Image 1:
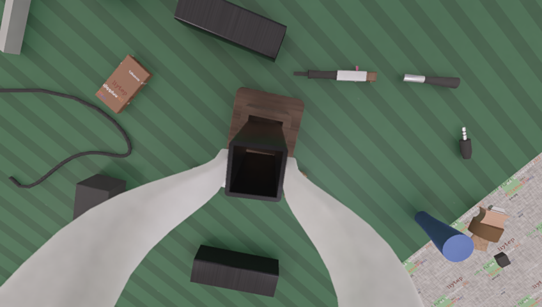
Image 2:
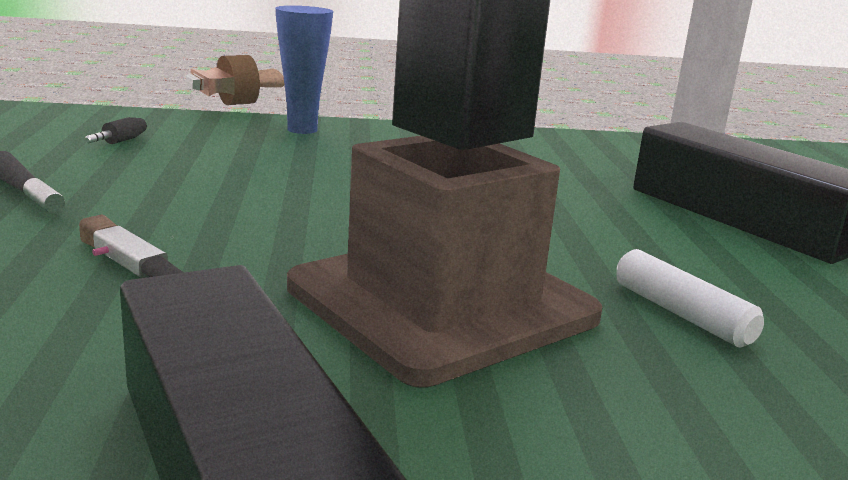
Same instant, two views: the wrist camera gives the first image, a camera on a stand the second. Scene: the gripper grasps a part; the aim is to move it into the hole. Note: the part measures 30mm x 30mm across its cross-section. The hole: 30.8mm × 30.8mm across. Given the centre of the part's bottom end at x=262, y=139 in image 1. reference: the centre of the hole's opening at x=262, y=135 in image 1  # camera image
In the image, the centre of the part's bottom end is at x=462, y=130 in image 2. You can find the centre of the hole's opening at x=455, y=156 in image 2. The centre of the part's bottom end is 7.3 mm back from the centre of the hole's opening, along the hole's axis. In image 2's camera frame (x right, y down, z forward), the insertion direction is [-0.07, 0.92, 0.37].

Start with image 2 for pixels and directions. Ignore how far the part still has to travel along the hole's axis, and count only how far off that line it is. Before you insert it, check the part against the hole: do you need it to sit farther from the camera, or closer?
Closer
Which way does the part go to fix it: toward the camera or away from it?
Toward the camera, 2 mm.
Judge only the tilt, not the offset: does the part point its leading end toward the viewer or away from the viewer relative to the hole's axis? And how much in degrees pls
0°
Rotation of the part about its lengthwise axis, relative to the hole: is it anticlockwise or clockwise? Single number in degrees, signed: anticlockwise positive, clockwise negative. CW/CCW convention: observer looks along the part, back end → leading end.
5
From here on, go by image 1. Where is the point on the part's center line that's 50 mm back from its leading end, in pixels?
x=259, y=152
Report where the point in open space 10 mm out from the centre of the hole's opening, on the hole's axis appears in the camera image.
x=262, y=137
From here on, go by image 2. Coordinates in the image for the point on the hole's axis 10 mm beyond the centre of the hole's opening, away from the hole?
x=458, y=122
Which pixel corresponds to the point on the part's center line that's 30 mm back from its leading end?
x=472, y=22
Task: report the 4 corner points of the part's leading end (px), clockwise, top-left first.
x=388, y=124, x=463, y=113, x=536, y=136, x=462, y=150
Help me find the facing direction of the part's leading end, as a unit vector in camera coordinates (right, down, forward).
[-0.07, 0.92, 0.37]
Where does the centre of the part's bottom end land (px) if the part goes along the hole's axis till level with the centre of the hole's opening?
x=460, y=154
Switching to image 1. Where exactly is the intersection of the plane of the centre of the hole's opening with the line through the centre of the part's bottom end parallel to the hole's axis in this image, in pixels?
x=262, y=137
